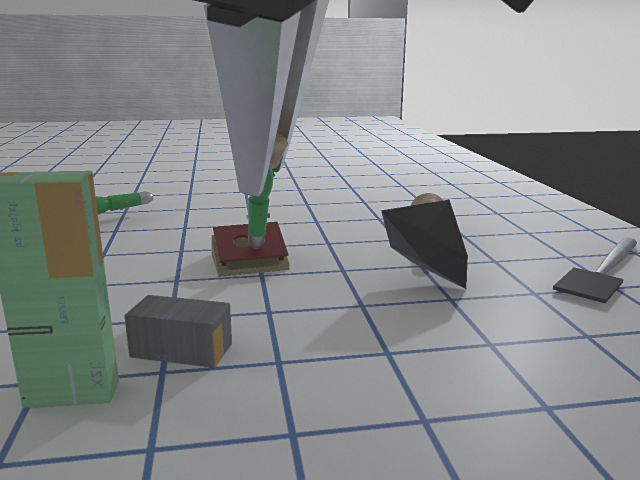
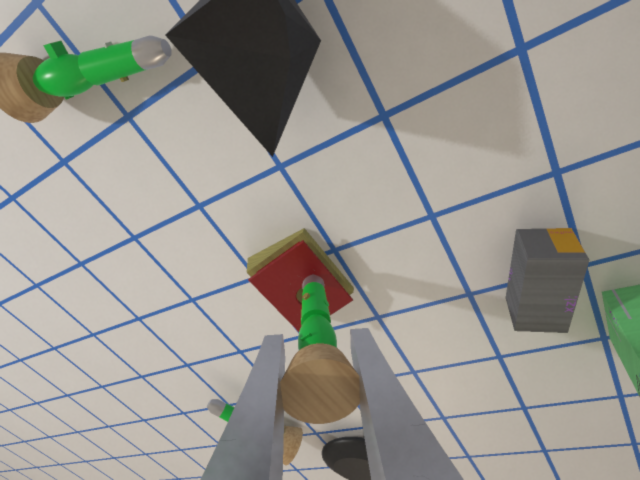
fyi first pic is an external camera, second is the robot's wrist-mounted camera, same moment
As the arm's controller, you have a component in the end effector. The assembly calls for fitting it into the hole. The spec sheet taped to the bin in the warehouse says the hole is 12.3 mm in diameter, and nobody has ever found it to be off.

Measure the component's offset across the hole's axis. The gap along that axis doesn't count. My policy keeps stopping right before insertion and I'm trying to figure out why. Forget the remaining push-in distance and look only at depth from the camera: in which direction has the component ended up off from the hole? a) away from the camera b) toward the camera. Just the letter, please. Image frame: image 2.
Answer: b
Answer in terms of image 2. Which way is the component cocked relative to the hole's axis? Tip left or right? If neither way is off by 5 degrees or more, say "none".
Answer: none
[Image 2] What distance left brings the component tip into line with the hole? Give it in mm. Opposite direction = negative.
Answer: 4
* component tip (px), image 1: [256, 246]
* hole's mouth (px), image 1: [243, 240]
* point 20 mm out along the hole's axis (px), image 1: [243, 216]
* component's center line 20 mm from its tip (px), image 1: [257, 220]
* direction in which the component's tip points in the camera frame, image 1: [-0.12, 0.80, 0.59]
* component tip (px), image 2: [313, 279]
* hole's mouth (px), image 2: [308, 296]
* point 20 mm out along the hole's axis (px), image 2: [311, 318]
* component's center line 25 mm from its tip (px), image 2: [315, 307]
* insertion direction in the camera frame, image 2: [-0.10, -0.41, 0.91]
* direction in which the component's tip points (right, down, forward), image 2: [-0.05, -0.41, 0.91]
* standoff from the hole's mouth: 1 mm
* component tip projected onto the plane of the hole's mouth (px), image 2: [312, 278]
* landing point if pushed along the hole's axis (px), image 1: [255, 247]
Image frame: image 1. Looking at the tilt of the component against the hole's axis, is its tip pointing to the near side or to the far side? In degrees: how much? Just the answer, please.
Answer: 2 degrees to the near side
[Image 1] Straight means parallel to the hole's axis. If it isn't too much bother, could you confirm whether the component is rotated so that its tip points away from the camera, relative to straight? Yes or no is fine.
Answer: No
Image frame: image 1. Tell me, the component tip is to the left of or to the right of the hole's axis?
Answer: right
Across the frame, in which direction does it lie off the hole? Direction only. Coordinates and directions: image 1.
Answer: right
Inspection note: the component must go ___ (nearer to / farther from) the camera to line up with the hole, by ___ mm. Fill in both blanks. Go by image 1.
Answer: Farther from, 7 mm
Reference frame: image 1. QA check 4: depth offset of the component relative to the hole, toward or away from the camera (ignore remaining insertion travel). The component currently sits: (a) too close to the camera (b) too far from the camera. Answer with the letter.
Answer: a
